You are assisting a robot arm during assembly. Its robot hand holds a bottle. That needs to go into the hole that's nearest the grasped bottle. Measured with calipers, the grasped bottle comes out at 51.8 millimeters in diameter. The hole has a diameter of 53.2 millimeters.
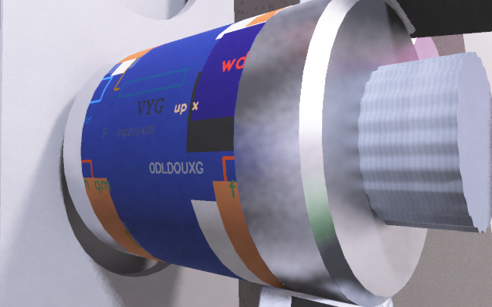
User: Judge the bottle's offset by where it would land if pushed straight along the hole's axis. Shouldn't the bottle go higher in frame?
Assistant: No
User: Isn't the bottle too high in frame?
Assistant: Yes
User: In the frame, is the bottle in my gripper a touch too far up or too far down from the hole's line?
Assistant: up
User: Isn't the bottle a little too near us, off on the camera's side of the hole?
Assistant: Yes
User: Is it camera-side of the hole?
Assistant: Yes.
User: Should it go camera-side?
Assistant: No.
